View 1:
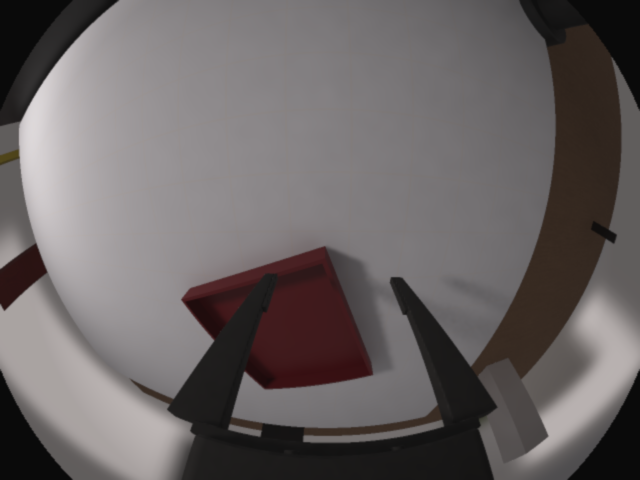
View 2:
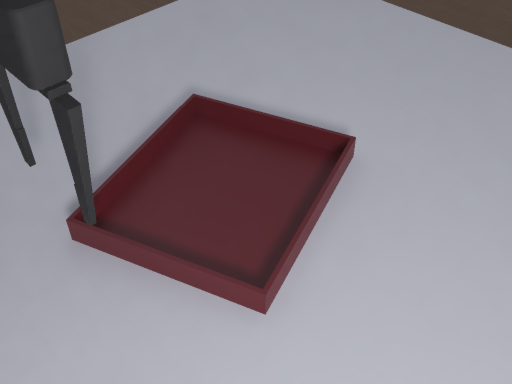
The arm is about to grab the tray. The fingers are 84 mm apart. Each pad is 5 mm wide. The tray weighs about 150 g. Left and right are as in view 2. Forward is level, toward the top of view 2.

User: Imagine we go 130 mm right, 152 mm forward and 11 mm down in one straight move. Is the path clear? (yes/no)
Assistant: yes
